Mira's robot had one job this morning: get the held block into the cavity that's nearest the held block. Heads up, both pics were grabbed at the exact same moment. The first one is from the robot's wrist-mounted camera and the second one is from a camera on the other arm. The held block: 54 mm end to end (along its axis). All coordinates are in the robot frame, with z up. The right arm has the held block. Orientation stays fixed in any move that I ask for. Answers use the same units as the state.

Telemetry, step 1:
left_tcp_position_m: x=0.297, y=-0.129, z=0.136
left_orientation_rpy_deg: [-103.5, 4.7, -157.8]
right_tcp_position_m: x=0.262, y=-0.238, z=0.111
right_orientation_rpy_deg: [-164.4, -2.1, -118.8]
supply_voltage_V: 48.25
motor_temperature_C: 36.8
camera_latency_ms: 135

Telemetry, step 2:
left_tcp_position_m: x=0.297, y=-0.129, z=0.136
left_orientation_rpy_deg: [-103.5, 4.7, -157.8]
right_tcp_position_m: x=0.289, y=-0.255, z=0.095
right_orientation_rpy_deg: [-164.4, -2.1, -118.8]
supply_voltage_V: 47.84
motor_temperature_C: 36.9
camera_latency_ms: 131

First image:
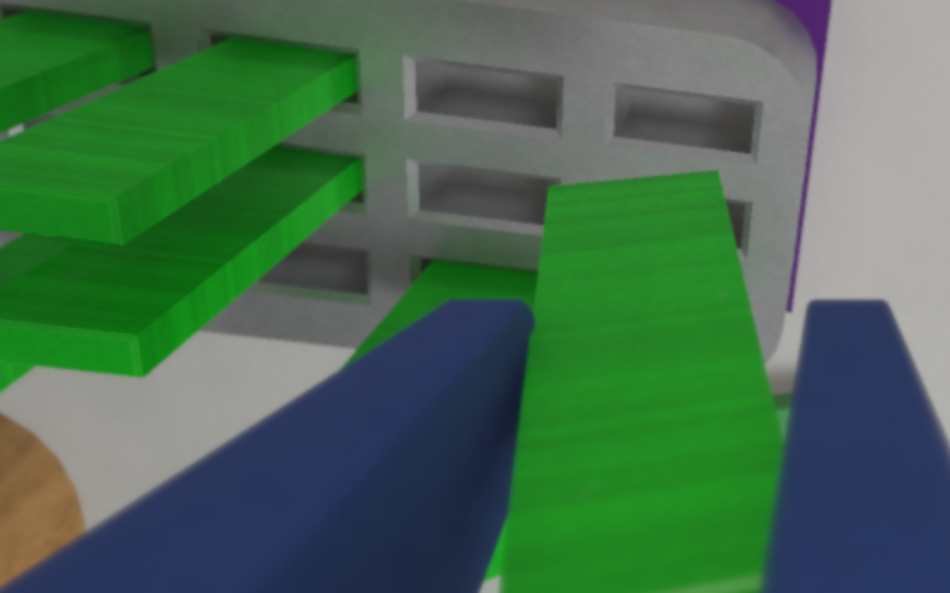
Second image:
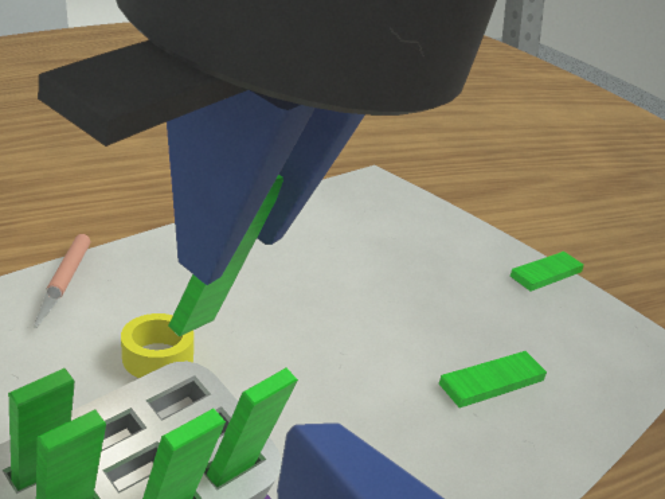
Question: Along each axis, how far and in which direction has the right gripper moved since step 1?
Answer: x=0.027, y=-0.017, z=-0.016
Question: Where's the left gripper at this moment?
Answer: x=0.297, y=-0.129, z=0.136
